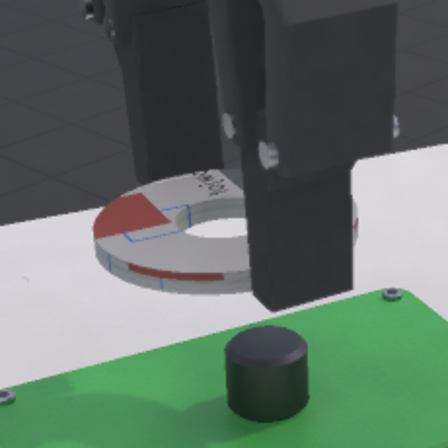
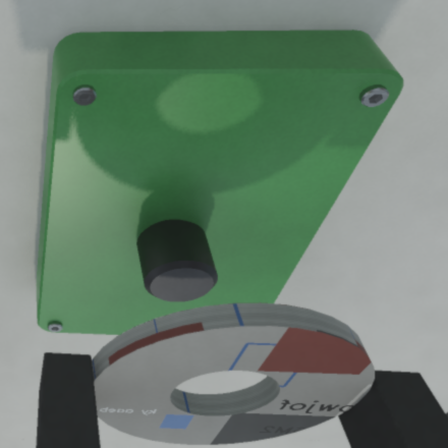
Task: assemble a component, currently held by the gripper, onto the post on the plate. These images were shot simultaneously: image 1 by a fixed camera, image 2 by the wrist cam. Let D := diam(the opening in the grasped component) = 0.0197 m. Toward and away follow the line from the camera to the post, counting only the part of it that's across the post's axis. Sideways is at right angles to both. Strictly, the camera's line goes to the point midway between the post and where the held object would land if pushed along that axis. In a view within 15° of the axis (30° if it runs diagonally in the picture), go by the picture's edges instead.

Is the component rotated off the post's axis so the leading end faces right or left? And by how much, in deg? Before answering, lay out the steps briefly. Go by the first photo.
Leading end at x=227, y=238
10 mm back along its center line: x=224, y=190
If it were straight, that would be at x=225, y=191
The difference has a component of 0.9 px left
At about 5.28 px/mm, that's 0.9 / 5.28 = 0.2 mm
Its tail end leans asin(0.2 / 10) = 1° that way, so its leading end points right
Final answer: 1 degree right

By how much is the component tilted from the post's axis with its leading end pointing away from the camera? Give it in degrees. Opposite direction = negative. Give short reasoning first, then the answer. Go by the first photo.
If it were straight, the component would be seen about 65° from end-on
It's seen about 66° from end-on
Its tail end leans 66 - 65 = 1° away from the camera, so its leading end points towards the camera
Final answer: -1

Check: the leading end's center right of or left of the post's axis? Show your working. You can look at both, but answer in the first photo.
Leading end at x=227, y=238, post at x=265, y=342
Gap along the axis ≈ 24.2 mm
Pushed straight on, it lands at x=233, y=349
Its miss has a component of 32.3 px left
Scale that way ≈ 5.06 px/mm
Offset = 32.3 / 5.06 = 6.4 mm
Final answer: left

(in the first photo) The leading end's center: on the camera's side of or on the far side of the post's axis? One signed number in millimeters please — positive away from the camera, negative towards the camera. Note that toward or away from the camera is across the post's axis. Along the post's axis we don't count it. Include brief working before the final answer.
The first photo: leading end at x=227, y=238, post at x=265, y=342
The second photo: leading end at x=217, y=372, post at x=181, y=285
Let g be the gap along the axis, d the offset away from the first photo's camera, and s the offset to the right in the first photo
s ≈ -6.4 mm
In the first photo it looks 20.3 mm out along the axis: 0.88 g + 0.47 d = 20.3
In the second photo it looks 2.8 mm across the axis (right is positive): 0.74 d - 0.67 s = 2.8
Solving: g = 24.1 mm, d = -2.0 mm
Final answer: -2.0

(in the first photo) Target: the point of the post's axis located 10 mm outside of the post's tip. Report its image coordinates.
x=263, y=297

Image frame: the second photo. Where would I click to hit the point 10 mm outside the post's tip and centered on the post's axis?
x=190, y=324

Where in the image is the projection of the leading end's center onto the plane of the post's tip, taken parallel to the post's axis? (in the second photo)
x=190, y=269
